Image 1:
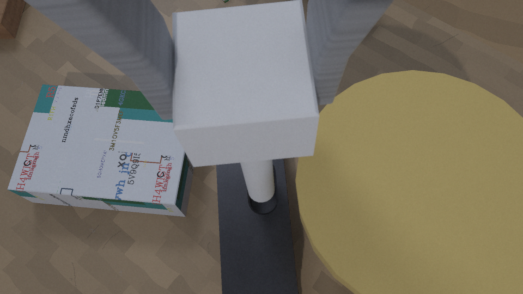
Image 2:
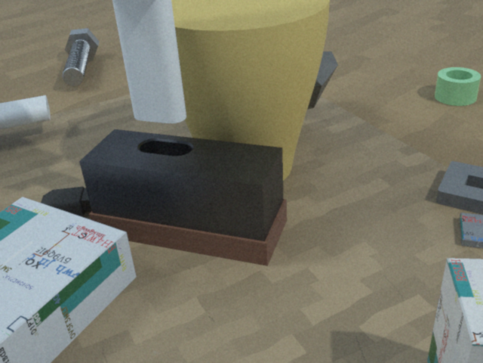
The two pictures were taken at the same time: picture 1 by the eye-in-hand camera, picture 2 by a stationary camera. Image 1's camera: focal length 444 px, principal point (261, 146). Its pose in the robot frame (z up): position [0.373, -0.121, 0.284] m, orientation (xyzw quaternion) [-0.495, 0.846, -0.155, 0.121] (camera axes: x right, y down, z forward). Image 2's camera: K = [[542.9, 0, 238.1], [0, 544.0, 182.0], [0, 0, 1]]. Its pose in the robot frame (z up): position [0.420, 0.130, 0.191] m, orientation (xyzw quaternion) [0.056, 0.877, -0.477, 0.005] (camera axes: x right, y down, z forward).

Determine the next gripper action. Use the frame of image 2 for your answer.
It's lined up and straight, so guide it straight in.
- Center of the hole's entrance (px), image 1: (261, 185)
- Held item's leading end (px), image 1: (260, 174)
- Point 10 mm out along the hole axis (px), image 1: (261, 180)
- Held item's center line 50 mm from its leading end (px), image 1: (253, 136)
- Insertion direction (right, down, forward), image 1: [0.05, 0.38, 0.92]
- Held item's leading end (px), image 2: (160, 116)
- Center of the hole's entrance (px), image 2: (165, 146)
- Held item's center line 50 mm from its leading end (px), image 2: (146, 27)
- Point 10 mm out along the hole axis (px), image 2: (162, 131)
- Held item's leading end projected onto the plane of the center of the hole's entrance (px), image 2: (165, 146)
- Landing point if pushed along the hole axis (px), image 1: (261, 185)
